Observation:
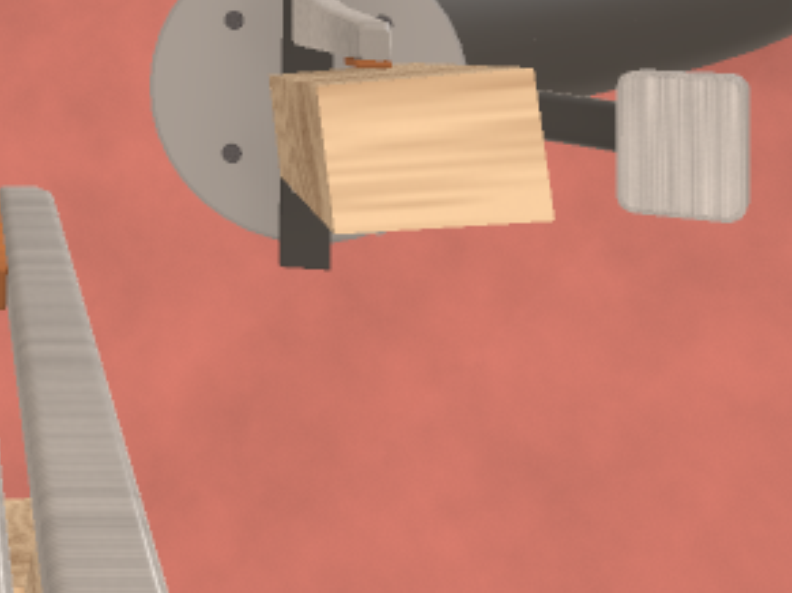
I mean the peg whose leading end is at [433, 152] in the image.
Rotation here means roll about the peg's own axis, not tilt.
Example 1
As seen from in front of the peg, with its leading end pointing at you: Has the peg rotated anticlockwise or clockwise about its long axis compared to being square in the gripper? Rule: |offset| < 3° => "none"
anticlockwise
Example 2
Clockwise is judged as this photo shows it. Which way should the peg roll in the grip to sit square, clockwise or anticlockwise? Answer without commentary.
clockwise
